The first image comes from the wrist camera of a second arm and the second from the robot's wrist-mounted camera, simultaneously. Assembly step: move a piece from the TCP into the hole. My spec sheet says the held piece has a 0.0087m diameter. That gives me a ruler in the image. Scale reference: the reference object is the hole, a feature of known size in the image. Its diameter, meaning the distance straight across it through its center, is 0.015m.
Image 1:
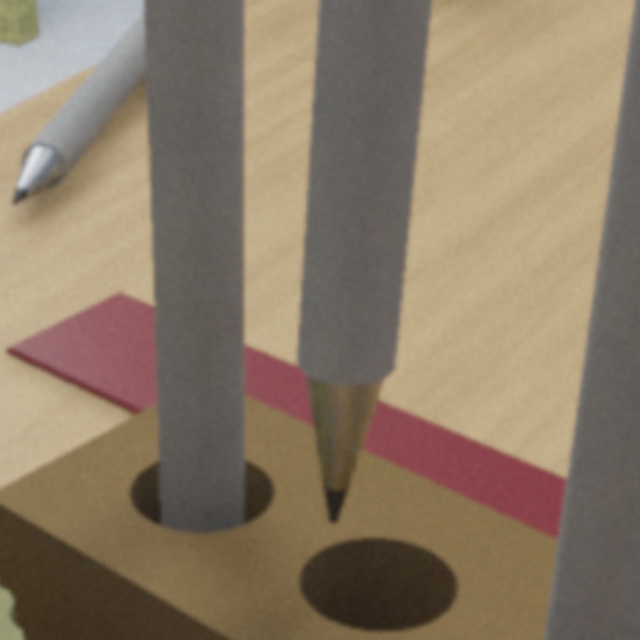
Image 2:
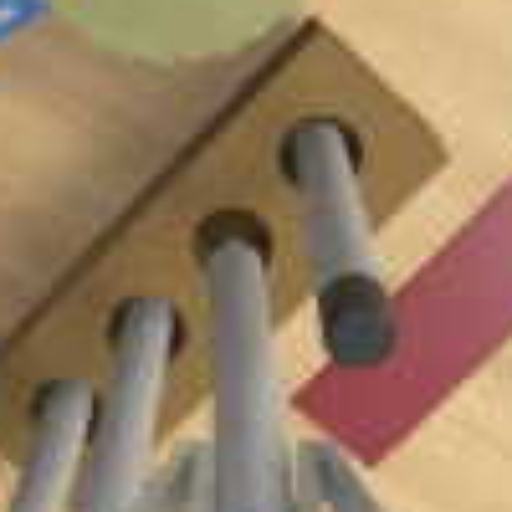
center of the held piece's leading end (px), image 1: [333, 520]
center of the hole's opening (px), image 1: [378, 583]
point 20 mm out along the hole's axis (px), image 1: [389, 402]
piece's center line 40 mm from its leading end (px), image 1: [367, 94]
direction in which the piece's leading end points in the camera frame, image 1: [0.00, 0.83, 0.56]
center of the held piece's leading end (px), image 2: [231, 234]
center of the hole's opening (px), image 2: [231, 246]
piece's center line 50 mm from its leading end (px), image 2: [242, 355]
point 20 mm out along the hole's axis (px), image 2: [229, 282]
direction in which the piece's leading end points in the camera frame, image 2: [-0.05, -0.35, 0.94]
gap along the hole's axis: 7 mm
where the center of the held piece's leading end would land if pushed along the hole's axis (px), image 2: [232, 222]
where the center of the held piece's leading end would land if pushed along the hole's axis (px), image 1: [330, 582]
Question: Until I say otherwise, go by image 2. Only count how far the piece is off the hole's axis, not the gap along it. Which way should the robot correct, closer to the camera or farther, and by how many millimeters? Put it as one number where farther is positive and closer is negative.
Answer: +4 mm
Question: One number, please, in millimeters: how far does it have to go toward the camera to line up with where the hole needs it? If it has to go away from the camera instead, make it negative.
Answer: -4 mm
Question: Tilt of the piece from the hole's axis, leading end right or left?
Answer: left
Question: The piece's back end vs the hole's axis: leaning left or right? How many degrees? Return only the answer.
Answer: right, 3°
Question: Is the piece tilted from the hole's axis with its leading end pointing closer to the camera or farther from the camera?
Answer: closer
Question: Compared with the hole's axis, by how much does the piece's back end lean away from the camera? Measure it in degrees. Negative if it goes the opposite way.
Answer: 2
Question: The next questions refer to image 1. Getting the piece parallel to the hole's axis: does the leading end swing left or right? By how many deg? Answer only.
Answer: right, 2°
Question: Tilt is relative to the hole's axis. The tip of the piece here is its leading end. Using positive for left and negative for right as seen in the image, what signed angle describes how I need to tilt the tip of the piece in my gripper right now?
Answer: -2°
